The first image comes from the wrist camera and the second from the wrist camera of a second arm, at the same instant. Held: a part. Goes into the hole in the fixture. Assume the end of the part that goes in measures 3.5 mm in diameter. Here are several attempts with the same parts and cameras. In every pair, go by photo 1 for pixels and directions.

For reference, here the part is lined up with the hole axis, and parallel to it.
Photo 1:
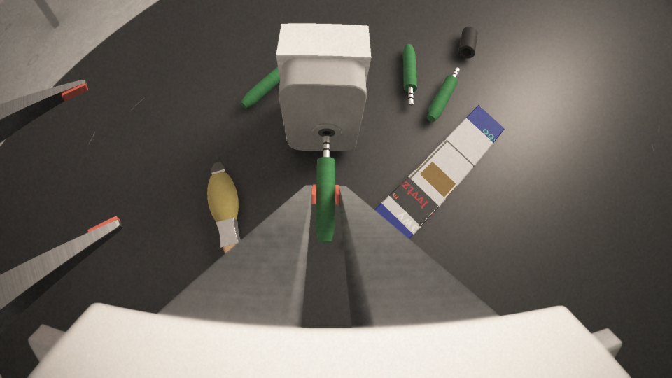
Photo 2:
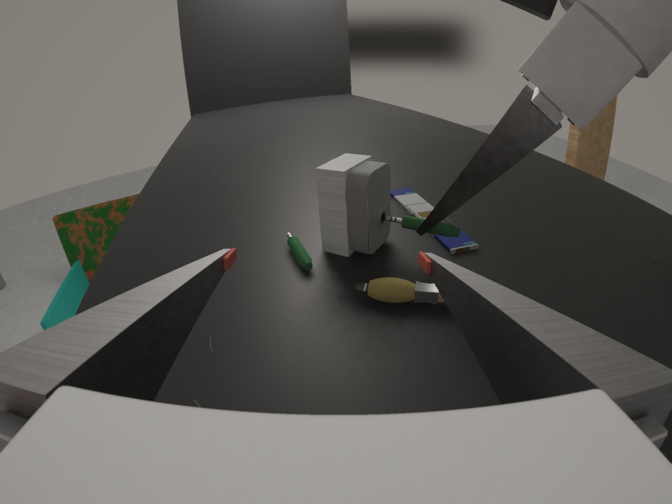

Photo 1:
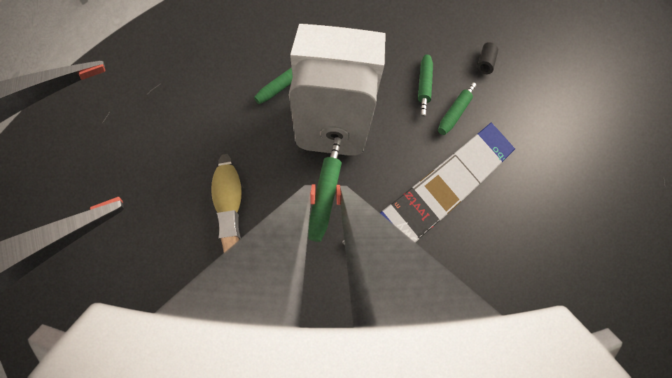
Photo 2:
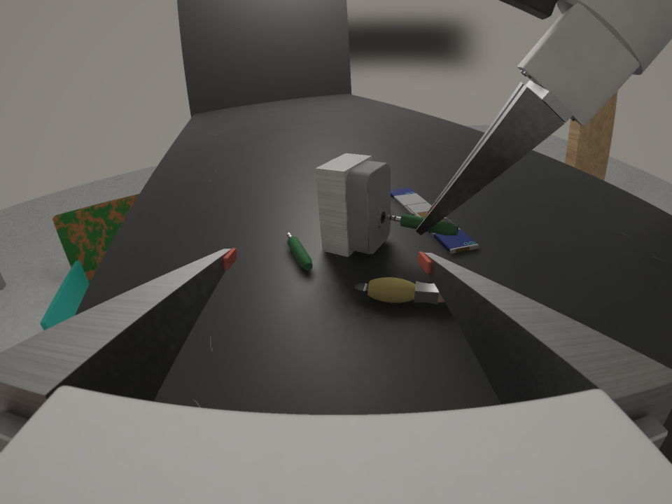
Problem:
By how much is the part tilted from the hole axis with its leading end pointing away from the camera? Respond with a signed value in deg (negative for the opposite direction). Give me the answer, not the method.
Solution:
+2
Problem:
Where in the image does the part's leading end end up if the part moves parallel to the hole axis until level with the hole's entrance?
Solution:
(338, 136)
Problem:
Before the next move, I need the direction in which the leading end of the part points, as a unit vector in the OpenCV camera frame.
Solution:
[0.20, -0.90, 0.38]

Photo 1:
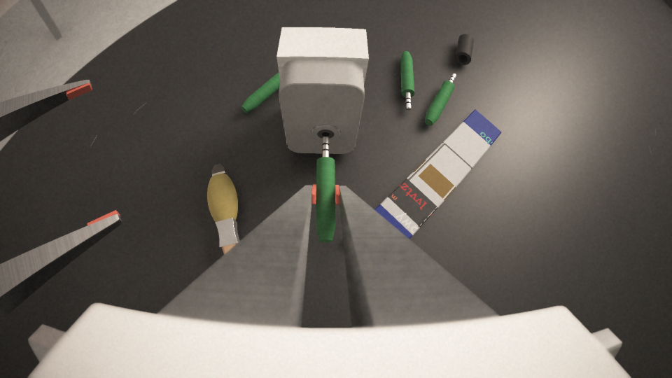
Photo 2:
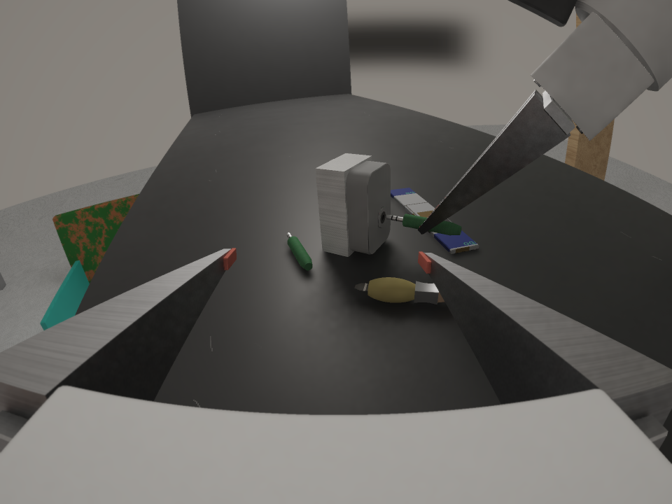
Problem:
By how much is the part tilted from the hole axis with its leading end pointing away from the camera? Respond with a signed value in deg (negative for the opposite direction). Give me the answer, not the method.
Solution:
0
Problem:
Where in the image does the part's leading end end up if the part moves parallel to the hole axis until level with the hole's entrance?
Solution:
(325, 133)
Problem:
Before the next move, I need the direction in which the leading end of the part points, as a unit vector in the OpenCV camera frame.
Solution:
[-0.01, -0.92, 0.39]

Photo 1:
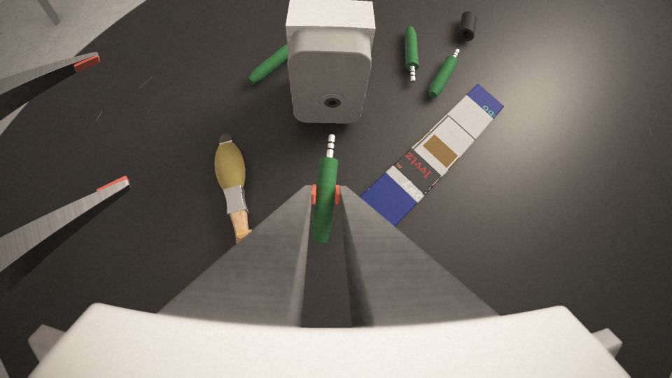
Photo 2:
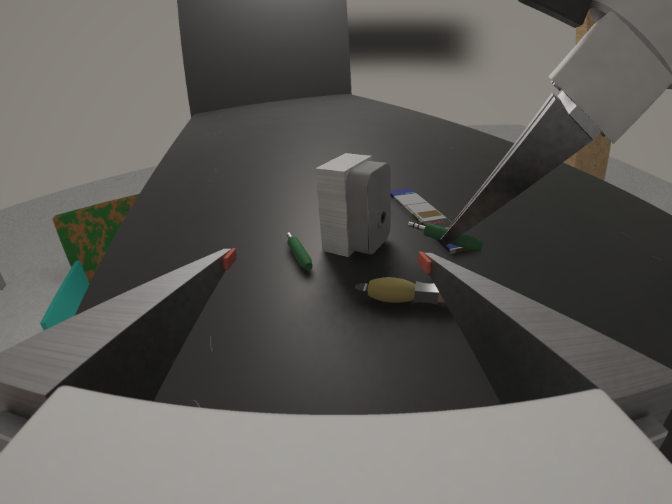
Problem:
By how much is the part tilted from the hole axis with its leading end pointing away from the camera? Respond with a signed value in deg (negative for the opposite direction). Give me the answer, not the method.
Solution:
-3
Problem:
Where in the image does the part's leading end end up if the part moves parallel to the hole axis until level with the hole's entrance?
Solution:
(332, 103)
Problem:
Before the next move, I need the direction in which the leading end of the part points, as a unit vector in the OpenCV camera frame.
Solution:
[0.10, -0.95, 0.29]

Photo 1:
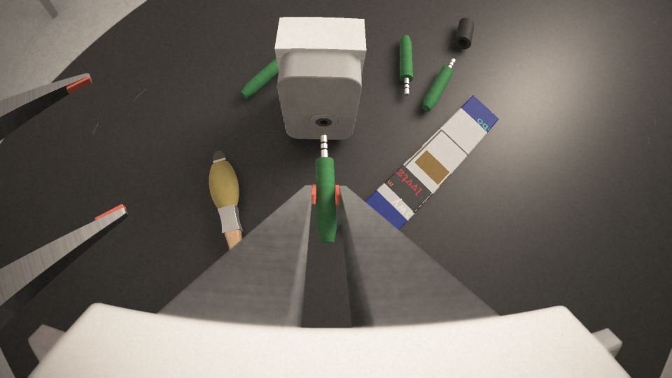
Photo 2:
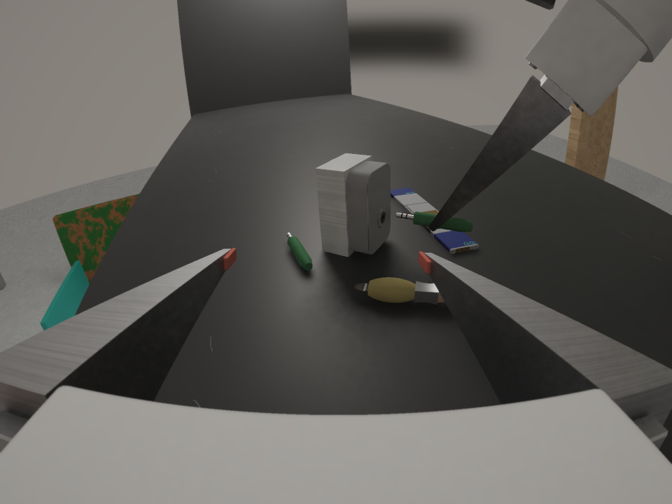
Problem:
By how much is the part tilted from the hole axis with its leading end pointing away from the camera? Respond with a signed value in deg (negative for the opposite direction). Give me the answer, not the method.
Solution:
+1
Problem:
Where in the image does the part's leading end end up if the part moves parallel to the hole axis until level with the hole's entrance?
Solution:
(324, 118)
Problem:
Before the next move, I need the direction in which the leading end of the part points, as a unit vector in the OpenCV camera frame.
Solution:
[-0.05, -0.95, 0.31]

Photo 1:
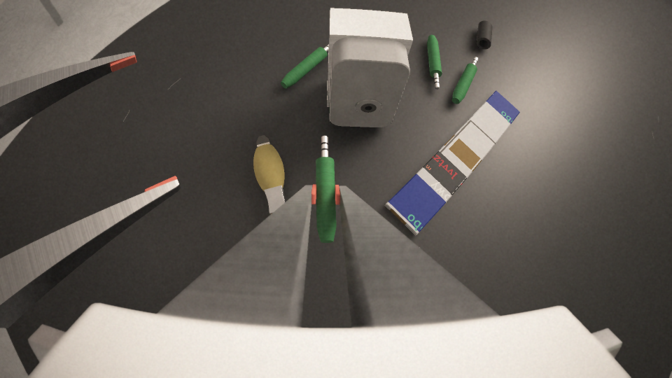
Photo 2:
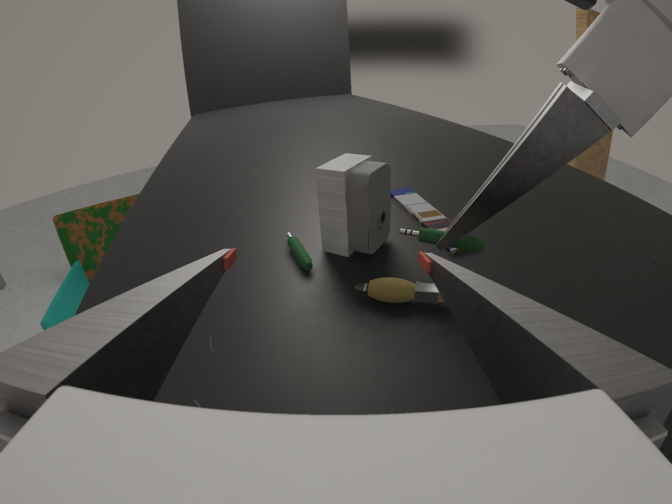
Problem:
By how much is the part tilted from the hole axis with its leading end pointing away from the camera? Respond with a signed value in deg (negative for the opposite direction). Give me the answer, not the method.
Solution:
+1
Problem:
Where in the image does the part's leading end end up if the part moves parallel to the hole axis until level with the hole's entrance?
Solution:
(325, 101)
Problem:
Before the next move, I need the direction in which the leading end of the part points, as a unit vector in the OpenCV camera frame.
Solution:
[-0.03, -0.93, 0.36]
